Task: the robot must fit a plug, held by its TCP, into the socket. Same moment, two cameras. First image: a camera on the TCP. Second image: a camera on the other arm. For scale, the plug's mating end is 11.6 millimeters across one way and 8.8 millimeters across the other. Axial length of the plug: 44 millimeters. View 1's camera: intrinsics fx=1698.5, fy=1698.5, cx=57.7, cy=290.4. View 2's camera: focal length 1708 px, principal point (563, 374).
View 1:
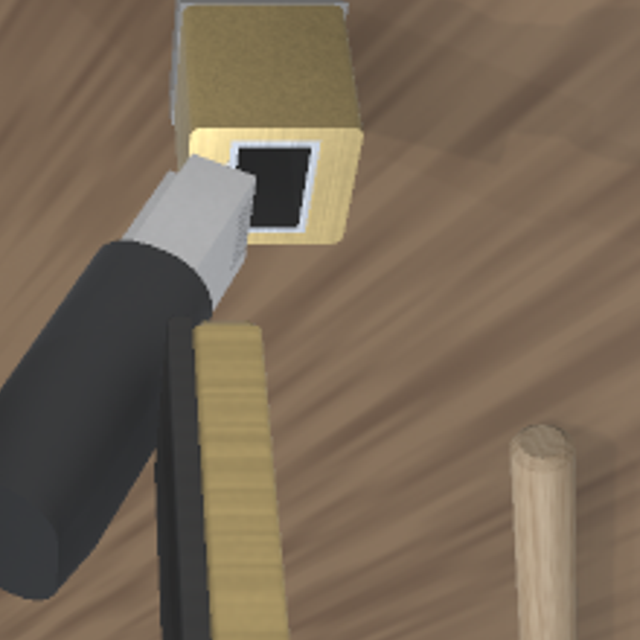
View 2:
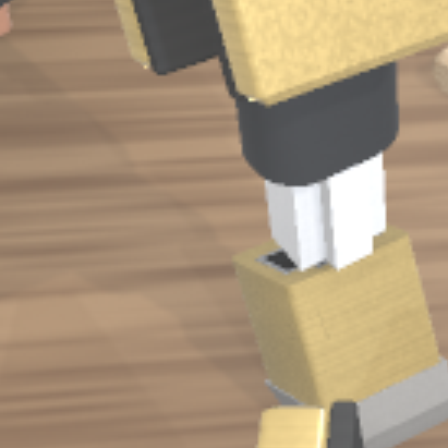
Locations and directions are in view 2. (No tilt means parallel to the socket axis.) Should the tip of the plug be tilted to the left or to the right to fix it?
The tip should be tilted to the right.
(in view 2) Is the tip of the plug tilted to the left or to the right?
The tip is tilted to the left.
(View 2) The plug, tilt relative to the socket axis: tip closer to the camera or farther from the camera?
farther
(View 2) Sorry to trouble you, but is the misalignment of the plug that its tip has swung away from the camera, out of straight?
Yes
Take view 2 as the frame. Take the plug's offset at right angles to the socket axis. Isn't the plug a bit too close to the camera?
Yes
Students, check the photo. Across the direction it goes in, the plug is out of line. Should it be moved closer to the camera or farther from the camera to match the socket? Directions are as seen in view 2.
Farther
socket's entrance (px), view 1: (269, 188)
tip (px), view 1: (220, 206)
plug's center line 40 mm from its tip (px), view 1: (22, 508)
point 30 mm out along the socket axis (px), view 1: (296, 444)
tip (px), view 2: (329, 234)
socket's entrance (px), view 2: (318, 246)
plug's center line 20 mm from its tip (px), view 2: (318, 106)
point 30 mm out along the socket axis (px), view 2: (250, 3)
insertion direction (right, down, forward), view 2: [0.20, 0.88, 0.44]
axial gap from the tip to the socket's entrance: 2.7 mm
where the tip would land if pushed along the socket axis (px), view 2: (335, 255)
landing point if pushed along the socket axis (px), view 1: (218, 185)
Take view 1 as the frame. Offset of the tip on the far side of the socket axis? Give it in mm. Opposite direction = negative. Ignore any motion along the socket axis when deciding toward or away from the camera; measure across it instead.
-1.1
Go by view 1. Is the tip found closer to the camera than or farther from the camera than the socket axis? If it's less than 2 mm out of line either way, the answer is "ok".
ok
